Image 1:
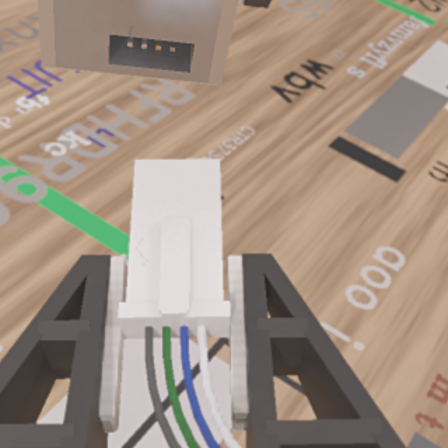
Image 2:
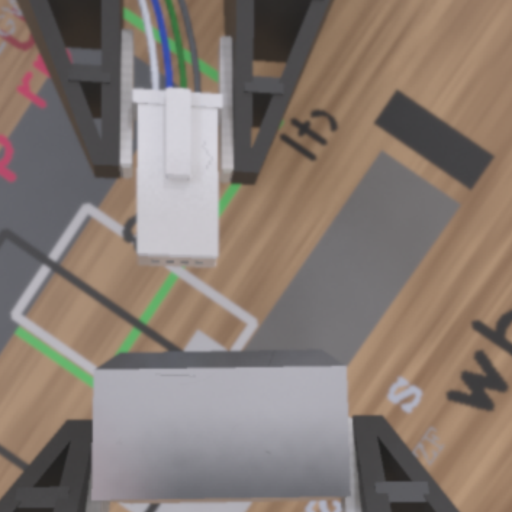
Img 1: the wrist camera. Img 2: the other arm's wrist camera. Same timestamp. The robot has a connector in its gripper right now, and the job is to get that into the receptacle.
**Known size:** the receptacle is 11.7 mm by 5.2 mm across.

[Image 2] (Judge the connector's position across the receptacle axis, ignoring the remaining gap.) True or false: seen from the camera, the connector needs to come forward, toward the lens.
True
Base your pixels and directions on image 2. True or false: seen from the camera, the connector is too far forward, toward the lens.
False
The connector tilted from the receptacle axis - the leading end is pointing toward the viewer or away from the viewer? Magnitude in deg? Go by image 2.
0.0°
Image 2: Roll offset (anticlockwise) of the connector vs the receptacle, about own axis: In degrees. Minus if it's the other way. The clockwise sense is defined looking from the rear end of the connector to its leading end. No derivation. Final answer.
+8.2
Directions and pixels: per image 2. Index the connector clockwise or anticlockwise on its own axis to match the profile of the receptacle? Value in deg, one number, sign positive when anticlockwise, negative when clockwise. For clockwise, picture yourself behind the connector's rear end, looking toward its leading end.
-8.2
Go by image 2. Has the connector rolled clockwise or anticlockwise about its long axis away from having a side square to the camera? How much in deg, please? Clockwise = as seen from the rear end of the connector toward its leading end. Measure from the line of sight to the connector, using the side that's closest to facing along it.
2.3° anticlockwise
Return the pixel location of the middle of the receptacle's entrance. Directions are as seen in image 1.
(150, 54)
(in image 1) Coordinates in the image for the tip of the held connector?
(178, 169)
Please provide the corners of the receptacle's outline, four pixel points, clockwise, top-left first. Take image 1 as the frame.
(109, 34), (194, 44), (190, 72), (108, 63)
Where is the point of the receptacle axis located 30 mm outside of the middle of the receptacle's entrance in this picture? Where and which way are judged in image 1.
(141, 226)
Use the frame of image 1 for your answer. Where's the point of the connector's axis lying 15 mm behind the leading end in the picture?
(176, 263)
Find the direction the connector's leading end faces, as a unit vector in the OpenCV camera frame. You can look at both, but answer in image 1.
[-0.02, -0.82, 0.57]
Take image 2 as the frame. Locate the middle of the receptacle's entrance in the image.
(209, 377)
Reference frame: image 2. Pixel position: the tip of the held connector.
(177, 262)
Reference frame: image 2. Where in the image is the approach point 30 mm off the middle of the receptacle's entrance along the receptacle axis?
(207, 158)
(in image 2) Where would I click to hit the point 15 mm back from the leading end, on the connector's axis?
(177, 159)
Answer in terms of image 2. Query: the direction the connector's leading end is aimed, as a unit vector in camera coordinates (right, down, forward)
[0.02, 0.99, -0.14]
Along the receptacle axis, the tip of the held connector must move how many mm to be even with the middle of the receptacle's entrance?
17.0 mm
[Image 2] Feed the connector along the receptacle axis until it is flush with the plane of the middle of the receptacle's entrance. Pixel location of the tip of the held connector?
(177, 383)
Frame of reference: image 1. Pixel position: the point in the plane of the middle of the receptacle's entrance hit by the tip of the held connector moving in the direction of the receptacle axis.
(179, 80)
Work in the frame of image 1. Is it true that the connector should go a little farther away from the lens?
No
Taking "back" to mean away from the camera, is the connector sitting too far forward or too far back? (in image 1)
too far back
